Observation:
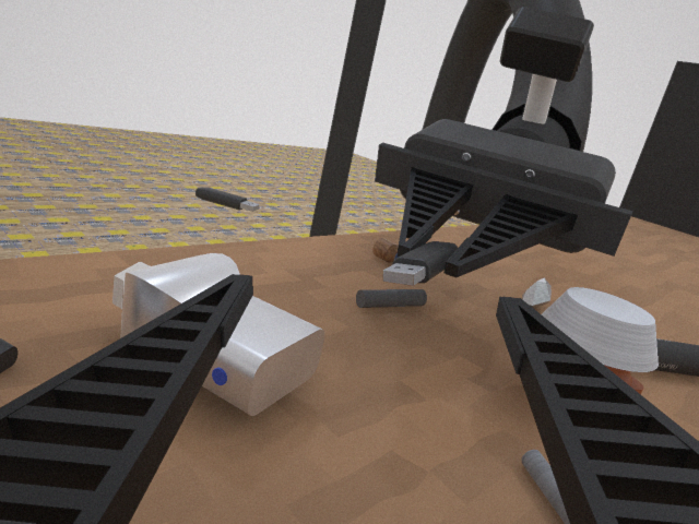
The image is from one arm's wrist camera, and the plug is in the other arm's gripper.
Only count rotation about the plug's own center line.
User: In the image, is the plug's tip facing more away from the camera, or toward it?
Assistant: Toward
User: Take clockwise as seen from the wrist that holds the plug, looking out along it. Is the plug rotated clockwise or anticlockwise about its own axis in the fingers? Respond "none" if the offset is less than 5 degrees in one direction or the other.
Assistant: Clockwise
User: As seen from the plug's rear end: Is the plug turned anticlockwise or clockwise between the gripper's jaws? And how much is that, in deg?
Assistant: Clockwise, 13 degrees
